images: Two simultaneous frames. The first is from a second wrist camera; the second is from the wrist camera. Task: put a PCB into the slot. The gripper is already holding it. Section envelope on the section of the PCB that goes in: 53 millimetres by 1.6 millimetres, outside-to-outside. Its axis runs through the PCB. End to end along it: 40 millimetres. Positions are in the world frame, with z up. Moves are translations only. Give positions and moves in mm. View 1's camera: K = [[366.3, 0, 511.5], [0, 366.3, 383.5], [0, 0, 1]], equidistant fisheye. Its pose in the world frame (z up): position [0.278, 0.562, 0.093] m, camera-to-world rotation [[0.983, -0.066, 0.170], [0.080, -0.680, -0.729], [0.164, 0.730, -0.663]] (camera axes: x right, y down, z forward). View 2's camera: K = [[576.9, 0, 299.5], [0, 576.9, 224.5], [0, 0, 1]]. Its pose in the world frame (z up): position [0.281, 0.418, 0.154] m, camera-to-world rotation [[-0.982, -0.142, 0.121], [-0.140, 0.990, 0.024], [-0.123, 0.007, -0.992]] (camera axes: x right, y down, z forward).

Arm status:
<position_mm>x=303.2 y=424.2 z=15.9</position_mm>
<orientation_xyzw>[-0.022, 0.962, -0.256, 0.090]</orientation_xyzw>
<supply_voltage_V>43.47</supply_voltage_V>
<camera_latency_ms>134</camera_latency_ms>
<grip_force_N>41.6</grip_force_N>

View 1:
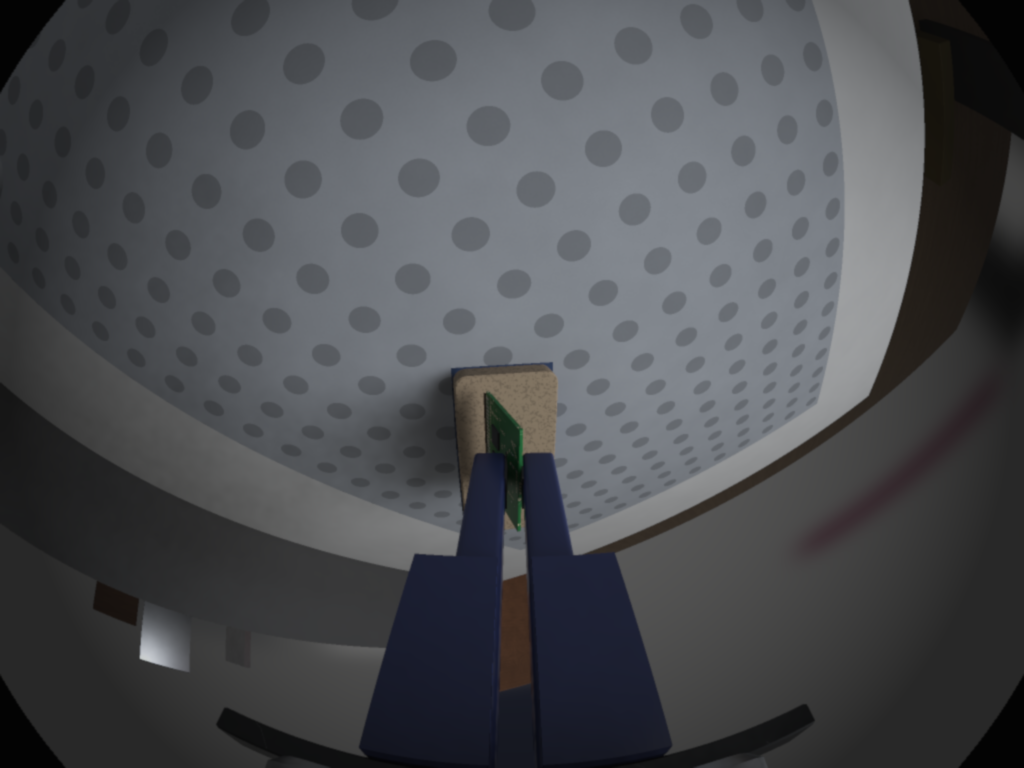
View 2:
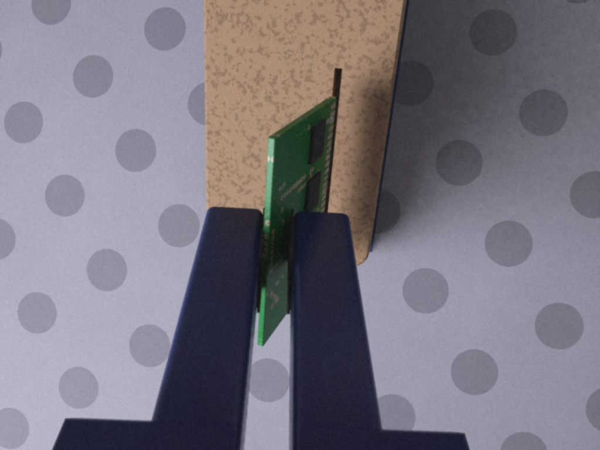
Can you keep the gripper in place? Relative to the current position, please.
x=0.0 y=0.0 z=0.0

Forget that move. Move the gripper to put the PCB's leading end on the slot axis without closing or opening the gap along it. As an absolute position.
x=303.4 y=419.6 z=18.3
